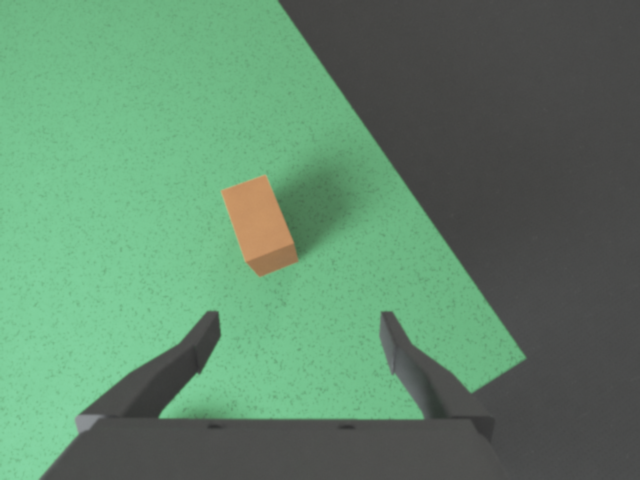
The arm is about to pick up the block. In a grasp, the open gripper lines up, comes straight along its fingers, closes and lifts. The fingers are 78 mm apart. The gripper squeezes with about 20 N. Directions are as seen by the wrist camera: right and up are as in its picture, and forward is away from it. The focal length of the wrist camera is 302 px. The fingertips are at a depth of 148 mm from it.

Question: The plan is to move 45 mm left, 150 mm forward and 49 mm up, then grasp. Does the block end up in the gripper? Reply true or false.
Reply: true

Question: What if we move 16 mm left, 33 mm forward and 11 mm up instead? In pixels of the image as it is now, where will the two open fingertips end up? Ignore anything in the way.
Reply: [210, 290] and [341, 290]

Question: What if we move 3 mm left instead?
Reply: [214, 323] and [373, 323]
